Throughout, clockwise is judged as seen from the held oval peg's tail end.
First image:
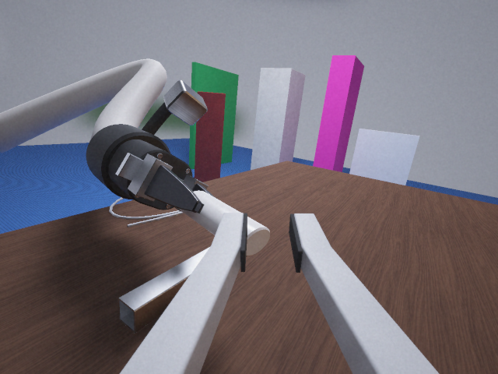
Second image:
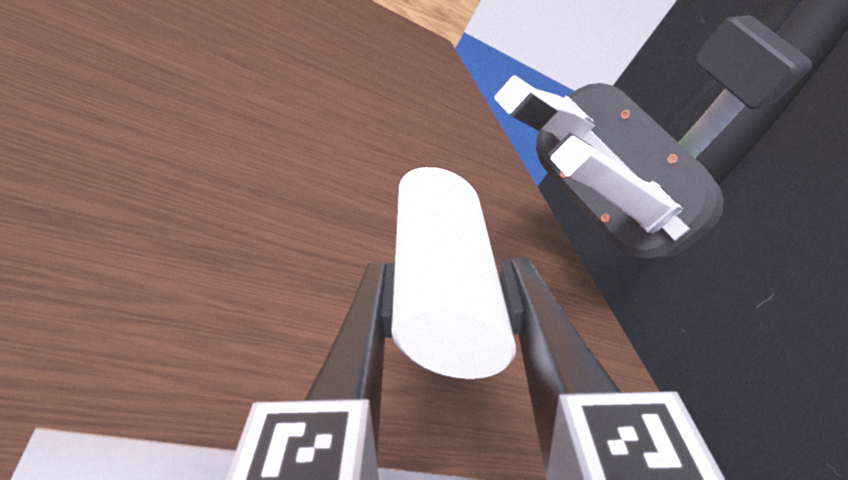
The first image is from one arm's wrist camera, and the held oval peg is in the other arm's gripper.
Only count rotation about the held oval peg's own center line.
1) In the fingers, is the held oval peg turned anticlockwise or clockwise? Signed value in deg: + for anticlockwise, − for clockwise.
-30
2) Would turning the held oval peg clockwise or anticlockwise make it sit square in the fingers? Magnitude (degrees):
30° anticlockwise
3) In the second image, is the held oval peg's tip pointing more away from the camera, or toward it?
Away
